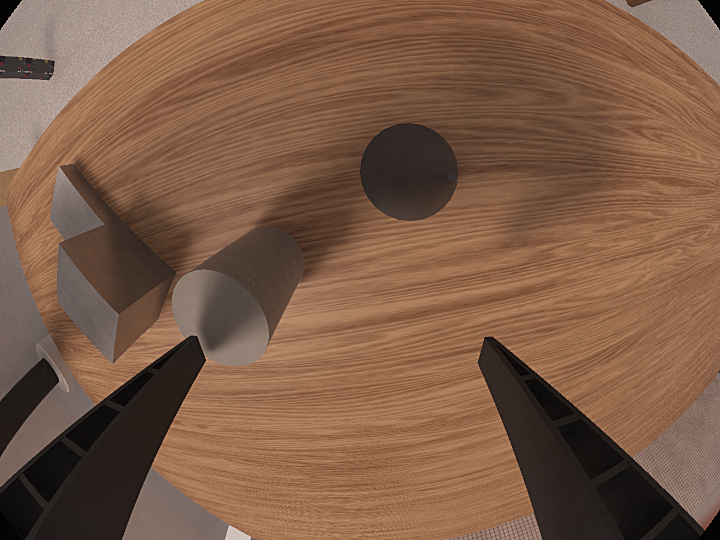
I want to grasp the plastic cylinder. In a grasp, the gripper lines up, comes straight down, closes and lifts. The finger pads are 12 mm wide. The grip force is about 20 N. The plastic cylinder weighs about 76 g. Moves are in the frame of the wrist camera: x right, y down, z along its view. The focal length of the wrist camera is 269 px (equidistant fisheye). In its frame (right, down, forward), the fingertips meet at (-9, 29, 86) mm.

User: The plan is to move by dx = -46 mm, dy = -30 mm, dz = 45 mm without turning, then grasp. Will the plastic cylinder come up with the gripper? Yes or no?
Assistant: Yes

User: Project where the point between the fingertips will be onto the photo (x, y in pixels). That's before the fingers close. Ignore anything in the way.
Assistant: (254, 267)

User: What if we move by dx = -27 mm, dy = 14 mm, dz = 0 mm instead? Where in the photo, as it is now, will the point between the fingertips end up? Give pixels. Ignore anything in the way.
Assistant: (262, 390)

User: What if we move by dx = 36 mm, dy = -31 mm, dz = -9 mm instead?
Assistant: (453, 263)
